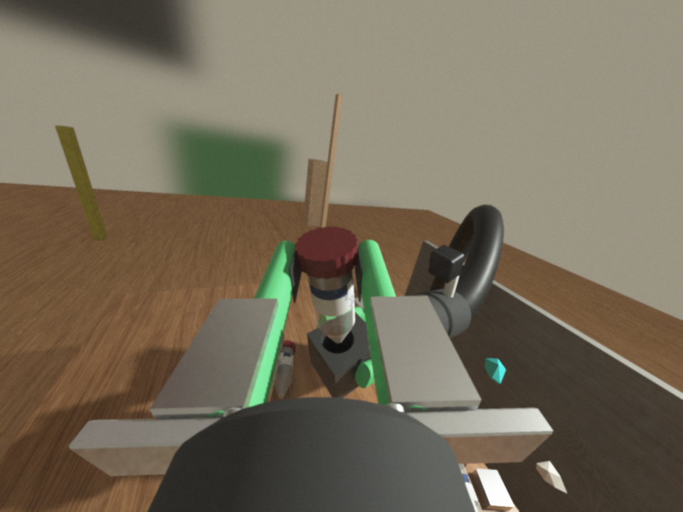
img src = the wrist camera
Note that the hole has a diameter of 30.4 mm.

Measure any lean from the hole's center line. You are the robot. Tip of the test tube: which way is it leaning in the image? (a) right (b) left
a
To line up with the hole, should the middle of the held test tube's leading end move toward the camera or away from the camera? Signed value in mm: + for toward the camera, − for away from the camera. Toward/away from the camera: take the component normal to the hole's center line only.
-12.7
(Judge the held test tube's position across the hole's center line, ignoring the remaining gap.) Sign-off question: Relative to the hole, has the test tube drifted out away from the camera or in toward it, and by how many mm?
In toward the camera, 12.7 mm
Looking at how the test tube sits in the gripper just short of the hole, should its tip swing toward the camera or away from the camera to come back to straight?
Its tip should swing 3° toward the camera.
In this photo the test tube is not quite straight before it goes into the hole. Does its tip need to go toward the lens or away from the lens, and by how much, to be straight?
Toward the lens, 3°
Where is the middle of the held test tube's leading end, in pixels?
(338,339)
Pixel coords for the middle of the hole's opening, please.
(337,338)
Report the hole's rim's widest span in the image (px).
33 px
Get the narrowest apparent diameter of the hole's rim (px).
28 px
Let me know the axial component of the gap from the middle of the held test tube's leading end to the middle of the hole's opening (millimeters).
16.2 mm
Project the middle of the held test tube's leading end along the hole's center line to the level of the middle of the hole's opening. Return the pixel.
(338,351)
